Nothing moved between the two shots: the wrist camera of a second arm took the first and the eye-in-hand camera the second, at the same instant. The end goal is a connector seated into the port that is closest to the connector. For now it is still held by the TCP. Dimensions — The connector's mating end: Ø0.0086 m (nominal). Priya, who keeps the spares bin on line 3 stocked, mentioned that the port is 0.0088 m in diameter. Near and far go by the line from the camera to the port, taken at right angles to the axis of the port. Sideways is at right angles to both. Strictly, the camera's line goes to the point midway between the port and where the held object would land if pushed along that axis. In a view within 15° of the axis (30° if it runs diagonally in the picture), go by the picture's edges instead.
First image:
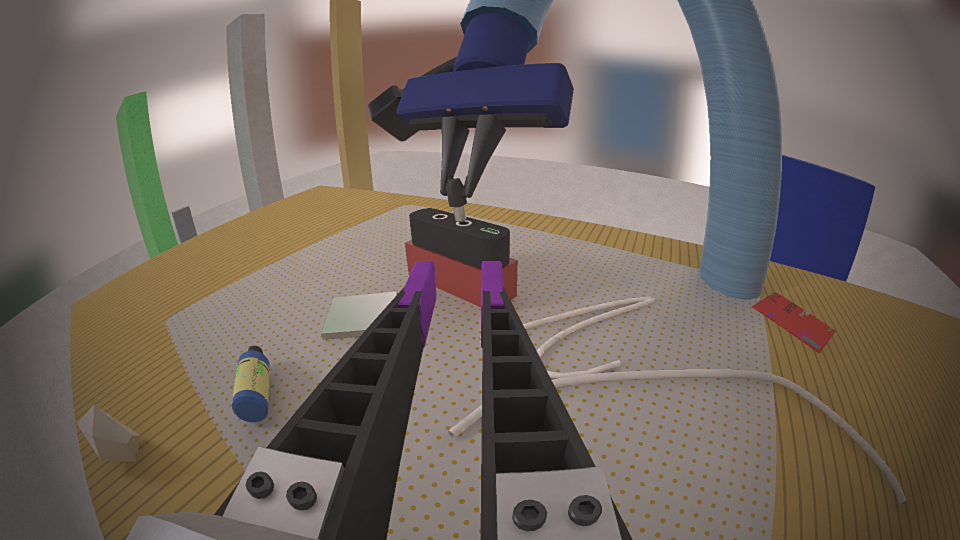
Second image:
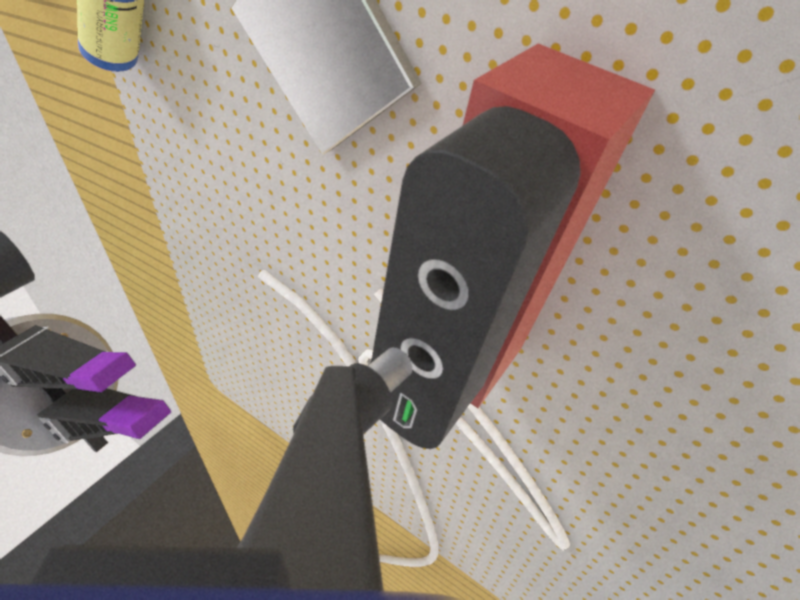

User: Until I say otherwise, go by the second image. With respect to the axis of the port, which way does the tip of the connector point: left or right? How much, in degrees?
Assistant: right, 4°

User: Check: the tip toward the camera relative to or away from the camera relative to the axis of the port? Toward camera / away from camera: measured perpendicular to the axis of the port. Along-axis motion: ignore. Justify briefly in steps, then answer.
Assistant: The second image: tip at (401, 359), port at (421, 358)
The first image: tip at (461, 220), port at (463, 223)
Let g be the gap along the axis, d the offset away from the second image's camera, and s the offset to the right in the second image
s ≈ -3.6 mm
In the second image it looks 3.7 mm out along the axis: 0.82 g + 0.57 d + 0.01 s = 3.7
In the first image it looks 1.8 mm out along the axis: 0.94 g - 0.3 d + 0.18 s = 1.8
Solving: g = 3.2 mm, d = 1.9 mm
So: away

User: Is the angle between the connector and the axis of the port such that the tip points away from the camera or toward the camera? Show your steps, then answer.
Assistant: Tip at (401, 359)
10 mm back along its center line: (378, 380)
If it were straight, that would be at (378, 384)
The difference has a component of 2.3 px toward the camera
At about 2.02 px/mm, that's 2.3 / 2.02 = 1.1 mm
Its back end leans asin(1.1 / 10) = 6° that way, so its tip points away from the camera
So: away
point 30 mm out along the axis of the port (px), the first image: (462, 187)
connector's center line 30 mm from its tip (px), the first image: (454, 184)
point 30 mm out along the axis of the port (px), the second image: (348, 440)
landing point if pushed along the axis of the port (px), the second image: (408, 352)
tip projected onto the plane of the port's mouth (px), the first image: (461, 224)
